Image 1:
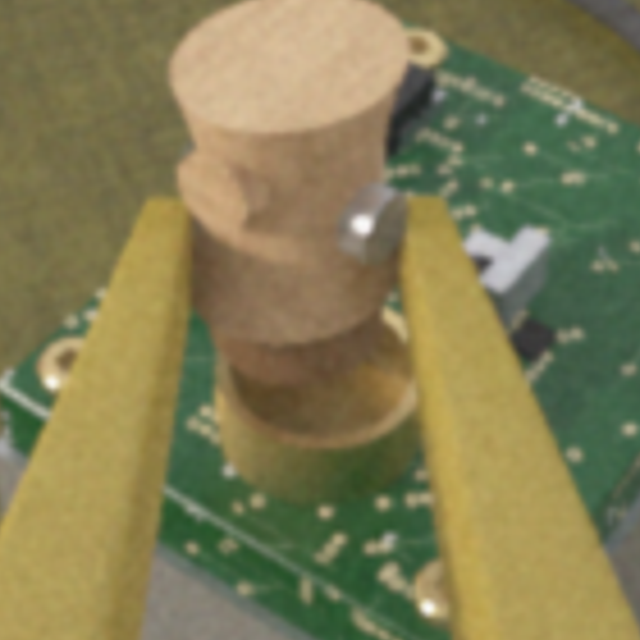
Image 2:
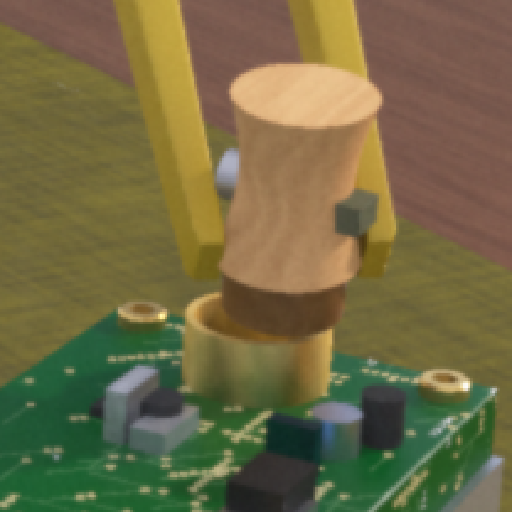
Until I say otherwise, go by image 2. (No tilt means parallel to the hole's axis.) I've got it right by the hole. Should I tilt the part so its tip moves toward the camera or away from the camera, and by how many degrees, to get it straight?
Tip toward the camera, 5°
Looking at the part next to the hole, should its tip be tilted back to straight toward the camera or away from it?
Its tip should be tilted back toward the camera.
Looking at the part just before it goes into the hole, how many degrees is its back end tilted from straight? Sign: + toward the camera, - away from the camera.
+5°
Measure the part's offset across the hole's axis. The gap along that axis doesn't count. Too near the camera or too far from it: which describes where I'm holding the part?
Too near the camera.
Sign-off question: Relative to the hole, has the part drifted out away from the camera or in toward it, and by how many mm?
In toward the camera, 2 mm
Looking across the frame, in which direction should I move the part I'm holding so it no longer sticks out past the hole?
To the left.
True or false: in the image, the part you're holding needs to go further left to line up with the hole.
True
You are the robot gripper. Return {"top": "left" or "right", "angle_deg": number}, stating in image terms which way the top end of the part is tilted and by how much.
{"top": "right", "angle_deg": 2}
